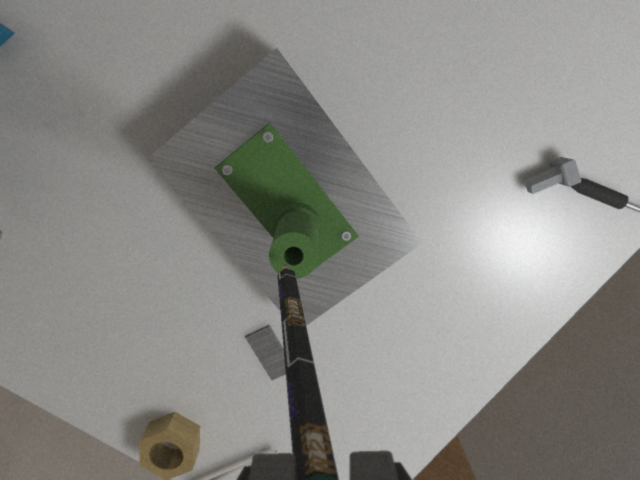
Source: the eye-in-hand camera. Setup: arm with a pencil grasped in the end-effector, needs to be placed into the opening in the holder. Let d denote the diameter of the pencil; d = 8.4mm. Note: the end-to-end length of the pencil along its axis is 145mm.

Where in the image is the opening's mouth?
[293, 256]

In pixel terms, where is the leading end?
[285, 265]

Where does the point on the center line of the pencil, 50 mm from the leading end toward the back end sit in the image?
[291, 307]

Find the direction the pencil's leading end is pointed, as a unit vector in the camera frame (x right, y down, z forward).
[-0.11, -0.22, 0.97]

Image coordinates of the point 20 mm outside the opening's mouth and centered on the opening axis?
[291, 271]

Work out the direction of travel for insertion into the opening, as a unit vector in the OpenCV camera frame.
[0.00, -0.28, 0.96]

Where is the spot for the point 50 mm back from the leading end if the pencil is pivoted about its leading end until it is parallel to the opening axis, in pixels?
[275, 315]

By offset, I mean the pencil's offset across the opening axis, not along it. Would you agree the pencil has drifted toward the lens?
No

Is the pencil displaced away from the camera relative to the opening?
Yes

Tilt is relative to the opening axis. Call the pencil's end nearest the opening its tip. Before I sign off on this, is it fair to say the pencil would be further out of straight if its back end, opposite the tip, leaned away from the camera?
No

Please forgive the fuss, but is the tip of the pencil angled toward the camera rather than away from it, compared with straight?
No

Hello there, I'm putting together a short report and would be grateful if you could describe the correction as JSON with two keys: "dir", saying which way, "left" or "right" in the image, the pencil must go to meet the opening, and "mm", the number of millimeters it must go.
{"dir": "right", "mm": 3.1}
